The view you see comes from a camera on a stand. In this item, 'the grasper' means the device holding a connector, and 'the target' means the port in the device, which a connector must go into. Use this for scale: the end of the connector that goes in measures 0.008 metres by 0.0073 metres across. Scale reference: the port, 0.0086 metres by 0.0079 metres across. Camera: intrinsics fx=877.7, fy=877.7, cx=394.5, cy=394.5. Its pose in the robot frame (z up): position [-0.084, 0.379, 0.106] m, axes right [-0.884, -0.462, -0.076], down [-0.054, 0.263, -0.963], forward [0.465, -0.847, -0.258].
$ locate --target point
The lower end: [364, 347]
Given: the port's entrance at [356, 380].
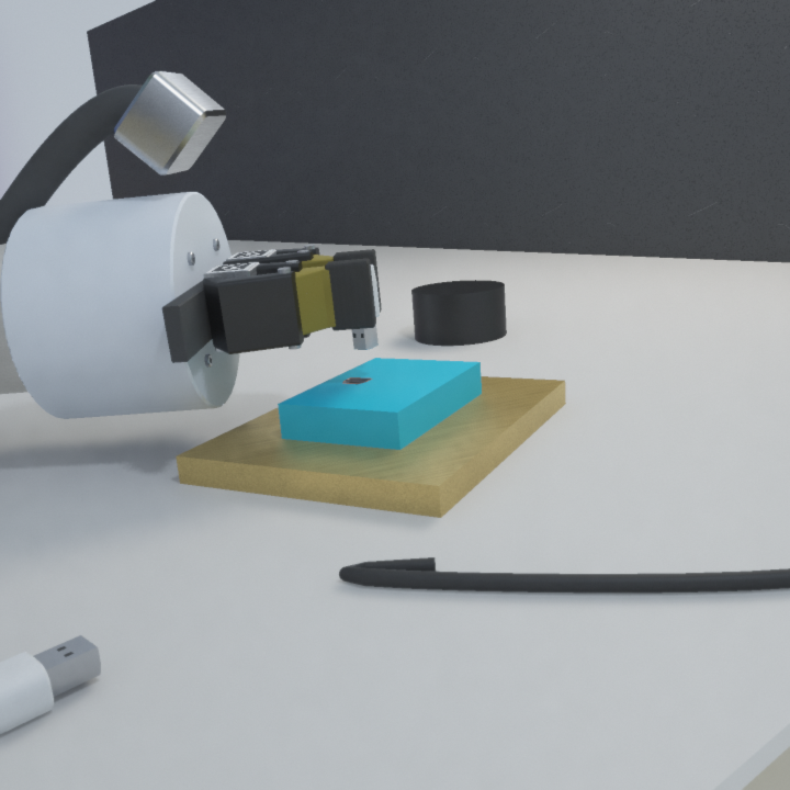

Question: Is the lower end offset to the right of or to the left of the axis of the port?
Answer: right
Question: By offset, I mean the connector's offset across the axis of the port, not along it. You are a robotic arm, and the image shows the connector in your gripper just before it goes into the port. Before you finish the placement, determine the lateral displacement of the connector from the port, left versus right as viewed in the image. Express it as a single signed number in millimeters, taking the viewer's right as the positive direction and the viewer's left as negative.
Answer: +4.6 mm
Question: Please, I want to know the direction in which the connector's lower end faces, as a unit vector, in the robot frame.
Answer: [0.00, -0.05, -1.00]
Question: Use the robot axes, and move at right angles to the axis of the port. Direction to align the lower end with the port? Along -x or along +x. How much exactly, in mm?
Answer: 3.4 mm +x
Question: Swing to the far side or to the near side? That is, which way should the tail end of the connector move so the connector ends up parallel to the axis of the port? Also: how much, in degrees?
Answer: 3° to the far side
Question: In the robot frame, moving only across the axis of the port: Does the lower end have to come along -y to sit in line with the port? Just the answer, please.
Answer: no
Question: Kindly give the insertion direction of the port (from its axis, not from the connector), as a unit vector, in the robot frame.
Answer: [0.00, 0.00, -1.00]
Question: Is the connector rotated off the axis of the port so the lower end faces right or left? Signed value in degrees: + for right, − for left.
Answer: 1
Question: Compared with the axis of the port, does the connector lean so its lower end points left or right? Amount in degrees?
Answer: 1° right
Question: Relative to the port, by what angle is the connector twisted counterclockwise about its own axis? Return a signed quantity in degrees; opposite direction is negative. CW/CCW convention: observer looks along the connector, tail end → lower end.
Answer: -2
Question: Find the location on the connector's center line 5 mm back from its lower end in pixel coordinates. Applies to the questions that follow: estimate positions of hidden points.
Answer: [363, 335]
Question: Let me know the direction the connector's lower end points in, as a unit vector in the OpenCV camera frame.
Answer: [0.10, 0.95, 0.30]
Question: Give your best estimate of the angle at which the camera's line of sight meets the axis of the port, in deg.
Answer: 76
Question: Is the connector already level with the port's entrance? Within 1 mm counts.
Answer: no
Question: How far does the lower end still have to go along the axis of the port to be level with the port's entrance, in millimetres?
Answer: 12.8 mm
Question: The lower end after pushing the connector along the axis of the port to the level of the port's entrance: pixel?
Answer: [367, 379]
